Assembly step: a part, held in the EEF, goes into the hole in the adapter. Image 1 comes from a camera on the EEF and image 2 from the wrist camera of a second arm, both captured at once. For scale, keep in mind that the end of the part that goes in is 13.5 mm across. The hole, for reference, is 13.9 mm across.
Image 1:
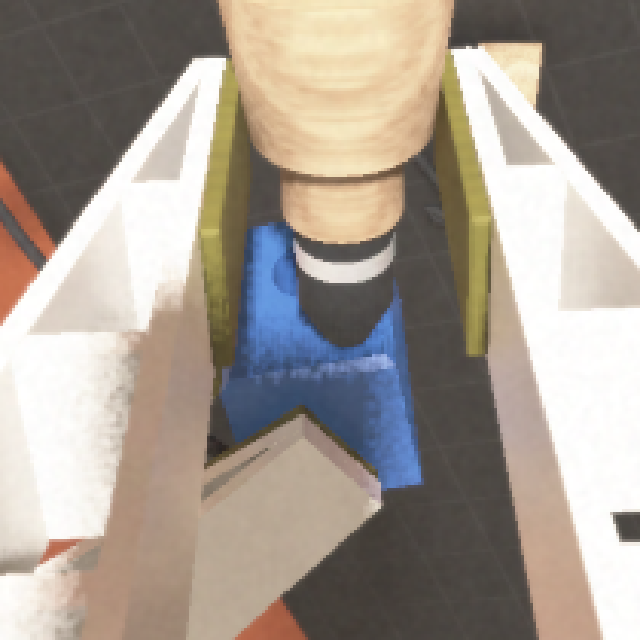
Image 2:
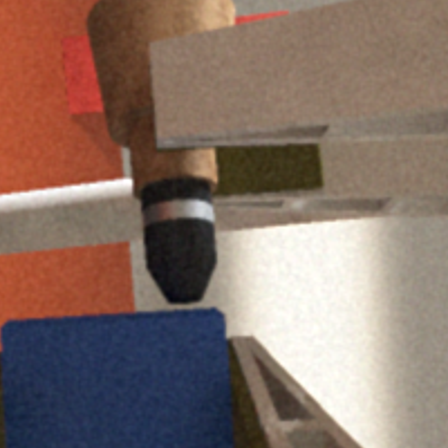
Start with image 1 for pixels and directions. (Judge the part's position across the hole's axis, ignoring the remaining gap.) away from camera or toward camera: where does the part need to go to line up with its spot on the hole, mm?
away from camera, 18.2 mm

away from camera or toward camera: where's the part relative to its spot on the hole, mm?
toward camera, 18.2 mm

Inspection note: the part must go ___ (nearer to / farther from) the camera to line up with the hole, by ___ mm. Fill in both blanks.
Farther from, 18.2 mm

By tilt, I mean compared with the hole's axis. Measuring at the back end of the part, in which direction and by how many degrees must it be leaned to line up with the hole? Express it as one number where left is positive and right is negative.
+9°

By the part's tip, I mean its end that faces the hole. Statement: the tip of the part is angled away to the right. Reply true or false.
false

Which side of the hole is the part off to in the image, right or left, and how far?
Right, 2.3 mm

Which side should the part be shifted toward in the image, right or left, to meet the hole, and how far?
Left, 2.3 mm

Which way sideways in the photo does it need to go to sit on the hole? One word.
left
